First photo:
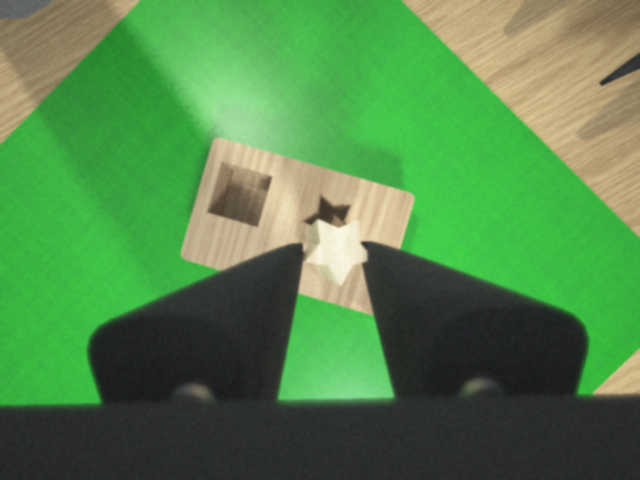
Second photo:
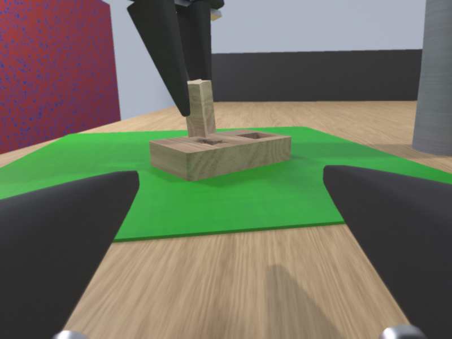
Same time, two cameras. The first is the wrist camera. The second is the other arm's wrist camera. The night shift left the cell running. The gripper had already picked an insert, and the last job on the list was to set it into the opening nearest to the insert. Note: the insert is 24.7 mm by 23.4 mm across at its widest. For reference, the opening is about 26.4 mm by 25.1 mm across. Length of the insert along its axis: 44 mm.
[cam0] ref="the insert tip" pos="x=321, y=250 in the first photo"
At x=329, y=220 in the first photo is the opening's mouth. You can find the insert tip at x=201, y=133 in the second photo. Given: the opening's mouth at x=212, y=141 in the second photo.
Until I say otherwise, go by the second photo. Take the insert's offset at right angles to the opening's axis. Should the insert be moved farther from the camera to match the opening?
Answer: No

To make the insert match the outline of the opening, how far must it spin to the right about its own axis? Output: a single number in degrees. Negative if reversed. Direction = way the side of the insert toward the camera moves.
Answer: -18

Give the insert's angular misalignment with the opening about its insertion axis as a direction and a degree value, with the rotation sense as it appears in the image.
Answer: anticlockwise 18 deg

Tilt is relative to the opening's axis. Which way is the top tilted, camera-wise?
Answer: Toward the camera.

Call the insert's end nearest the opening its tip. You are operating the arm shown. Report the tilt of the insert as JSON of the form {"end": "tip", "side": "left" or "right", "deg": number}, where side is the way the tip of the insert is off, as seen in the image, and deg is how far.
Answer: {"end": "tip", "side": "right", "deg": 5}

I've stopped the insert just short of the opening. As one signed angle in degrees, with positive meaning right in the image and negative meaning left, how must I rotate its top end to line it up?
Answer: 5°
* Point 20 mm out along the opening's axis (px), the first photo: x=329, y=217
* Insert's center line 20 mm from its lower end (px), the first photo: x=328, y=249
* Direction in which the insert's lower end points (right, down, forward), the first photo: [-0.17, 0.03, 0.98]
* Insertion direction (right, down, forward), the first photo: [0.02, -0.01, 1.00]
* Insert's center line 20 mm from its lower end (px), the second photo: x=198, y=110
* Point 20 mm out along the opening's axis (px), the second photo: x=211, y=117
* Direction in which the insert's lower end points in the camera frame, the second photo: [0.09, 0.90, 0.43]
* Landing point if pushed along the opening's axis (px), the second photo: x=201, y=139
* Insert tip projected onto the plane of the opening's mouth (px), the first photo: x=321, y=250

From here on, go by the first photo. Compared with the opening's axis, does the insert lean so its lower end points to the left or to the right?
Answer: Left

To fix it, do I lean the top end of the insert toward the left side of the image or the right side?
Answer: Left side
